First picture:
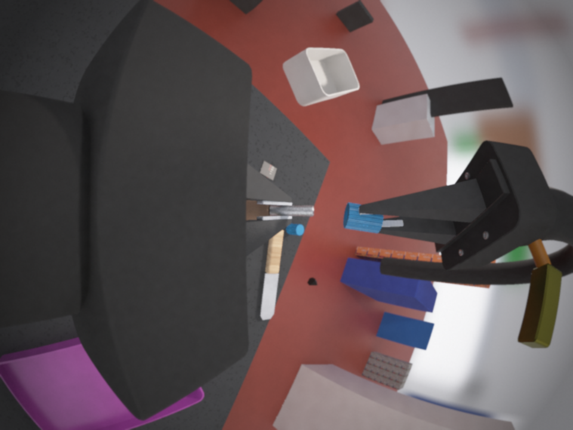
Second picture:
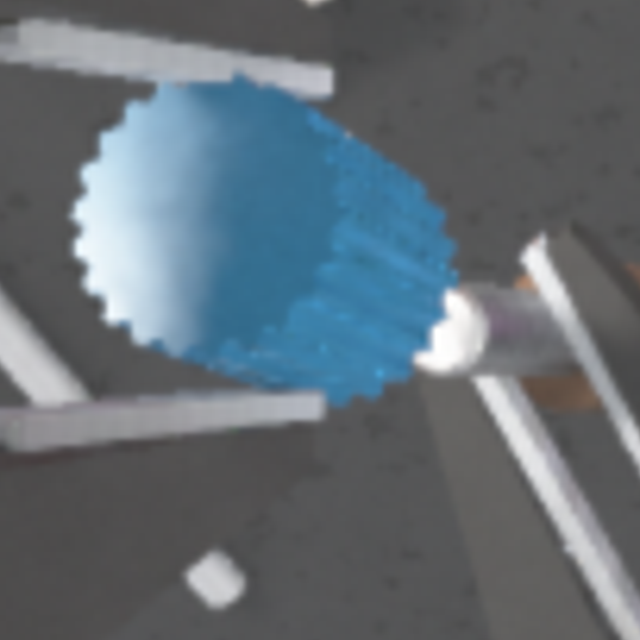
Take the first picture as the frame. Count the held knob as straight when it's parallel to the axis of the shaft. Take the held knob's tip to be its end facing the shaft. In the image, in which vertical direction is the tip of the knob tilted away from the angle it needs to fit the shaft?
Up

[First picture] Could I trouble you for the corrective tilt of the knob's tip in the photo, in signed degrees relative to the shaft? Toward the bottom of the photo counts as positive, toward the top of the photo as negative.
+8°

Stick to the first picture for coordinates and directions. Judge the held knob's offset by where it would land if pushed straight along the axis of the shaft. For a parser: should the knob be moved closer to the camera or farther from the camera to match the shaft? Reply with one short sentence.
It should be moved closer to the camera.

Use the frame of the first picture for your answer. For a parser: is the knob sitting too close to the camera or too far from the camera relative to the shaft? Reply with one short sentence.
It is too far from the camera.

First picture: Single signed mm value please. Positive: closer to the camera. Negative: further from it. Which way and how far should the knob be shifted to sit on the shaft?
2.1

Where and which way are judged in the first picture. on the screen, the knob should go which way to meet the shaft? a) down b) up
b

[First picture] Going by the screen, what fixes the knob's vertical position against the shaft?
Bring it higher

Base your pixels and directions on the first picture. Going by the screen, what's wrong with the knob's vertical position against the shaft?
It's low

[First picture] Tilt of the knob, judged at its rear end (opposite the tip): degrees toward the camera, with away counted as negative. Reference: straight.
-5°

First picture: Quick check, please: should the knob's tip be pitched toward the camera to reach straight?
No

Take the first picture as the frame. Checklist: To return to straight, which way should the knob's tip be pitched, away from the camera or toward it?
The tip should be pitched 5° away from the camera.
